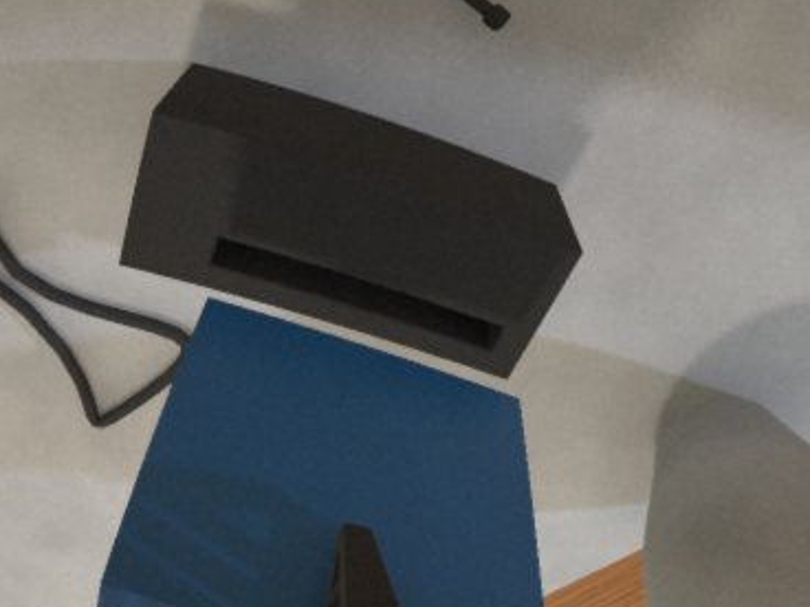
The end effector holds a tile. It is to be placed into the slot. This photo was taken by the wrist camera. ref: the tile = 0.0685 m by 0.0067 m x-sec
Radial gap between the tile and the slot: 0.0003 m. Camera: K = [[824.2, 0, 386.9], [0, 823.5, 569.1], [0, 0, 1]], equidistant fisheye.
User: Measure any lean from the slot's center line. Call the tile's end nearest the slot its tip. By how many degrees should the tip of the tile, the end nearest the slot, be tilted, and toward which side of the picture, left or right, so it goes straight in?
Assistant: 2° to the left

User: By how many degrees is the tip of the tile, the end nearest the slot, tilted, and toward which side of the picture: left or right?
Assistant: 2° to the right

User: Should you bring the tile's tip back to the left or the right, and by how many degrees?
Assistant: The left, 2°

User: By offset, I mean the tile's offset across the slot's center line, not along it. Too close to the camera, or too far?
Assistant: Too far.

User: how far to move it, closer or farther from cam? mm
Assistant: closer, 1.4 mm

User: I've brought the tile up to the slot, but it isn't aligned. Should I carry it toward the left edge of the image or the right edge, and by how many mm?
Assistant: The left edge, 1.7 mm

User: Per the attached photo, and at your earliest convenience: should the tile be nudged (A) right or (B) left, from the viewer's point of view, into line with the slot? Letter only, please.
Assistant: B

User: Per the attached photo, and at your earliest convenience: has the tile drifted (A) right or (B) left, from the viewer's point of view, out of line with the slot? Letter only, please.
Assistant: A
